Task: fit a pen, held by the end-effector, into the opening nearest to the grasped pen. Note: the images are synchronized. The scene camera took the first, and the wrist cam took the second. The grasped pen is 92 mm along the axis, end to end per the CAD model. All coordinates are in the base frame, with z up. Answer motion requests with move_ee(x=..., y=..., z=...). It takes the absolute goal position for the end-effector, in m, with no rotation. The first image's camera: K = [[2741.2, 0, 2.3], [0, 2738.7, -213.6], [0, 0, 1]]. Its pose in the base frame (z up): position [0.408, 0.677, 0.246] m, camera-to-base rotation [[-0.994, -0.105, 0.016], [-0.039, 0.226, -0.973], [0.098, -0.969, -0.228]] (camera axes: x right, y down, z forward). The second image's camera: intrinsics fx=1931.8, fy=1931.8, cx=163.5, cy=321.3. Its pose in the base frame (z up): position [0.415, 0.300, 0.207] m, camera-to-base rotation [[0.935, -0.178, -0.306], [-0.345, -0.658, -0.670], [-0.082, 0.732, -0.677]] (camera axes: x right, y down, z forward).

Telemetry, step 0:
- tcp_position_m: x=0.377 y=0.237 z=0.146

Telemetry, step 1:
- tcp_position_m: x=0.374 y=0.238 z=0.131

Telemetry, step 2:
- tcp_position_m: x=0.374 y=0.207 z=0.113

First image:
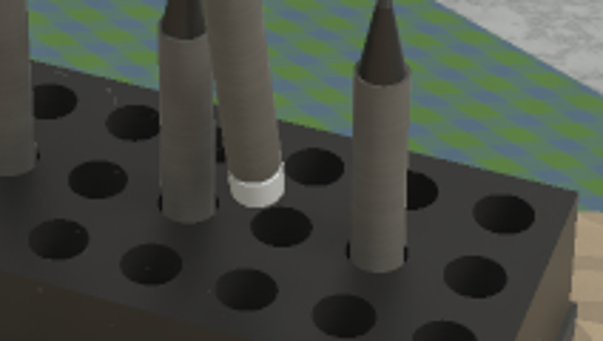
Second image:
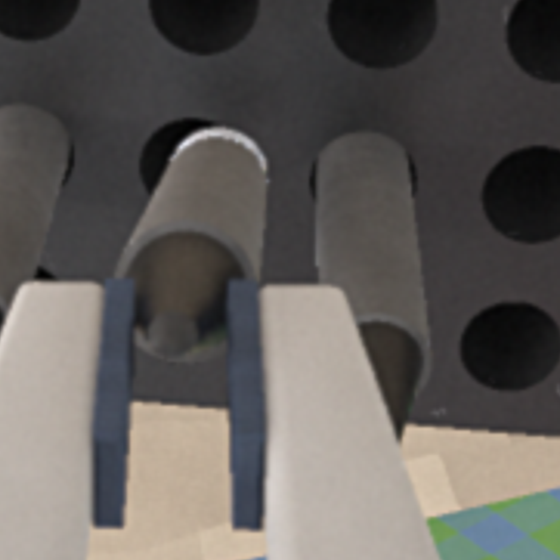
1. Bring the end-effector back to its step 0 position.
move_ee(x=0.377, y=0.237, z=0.146)
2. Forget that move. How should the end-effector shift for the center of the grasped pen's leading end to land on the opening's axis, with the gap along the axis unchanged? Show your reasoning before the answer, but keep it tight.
Now at x=0.374 y=0.207 z=0.113
Move by x=-0.005 y=-0.003 z=0.001
x: 0.374 - 0.005 = 0.369
y: 0.207 - 0.003 = 0.204
z: 0.113 + 0.001 = 0.114
Answer: move_ee(x=0.369, y=0.204, z=0.114)
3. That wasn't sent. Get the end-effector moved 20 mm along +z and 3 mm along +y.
move_ee(x=0.374, y=0.210, z=0.133)
